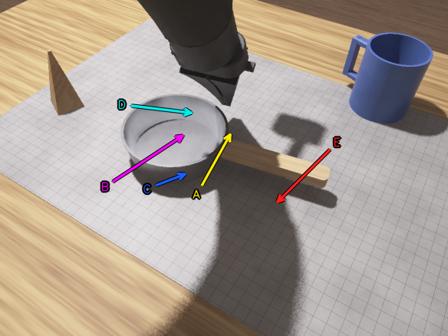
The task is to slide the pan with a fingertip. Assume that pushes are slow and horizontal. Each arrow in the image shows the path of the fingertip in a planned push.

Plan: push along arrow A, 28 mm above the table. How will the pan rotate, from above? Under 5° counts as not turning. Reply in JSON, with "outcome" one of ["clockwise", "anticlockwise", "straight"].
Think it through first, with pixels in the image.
The push goes from (202, 184) to (230, 134).
In the image, it goes mostly up.
The center of mass is at (184, 143). Projected to the push's height, it's at (183, 135).
The push's line passes right of the center of mass.
Pushing up, right of the center of mass, turns it counterclockwise.
Answer: {"outcome": "anticlockwise"}
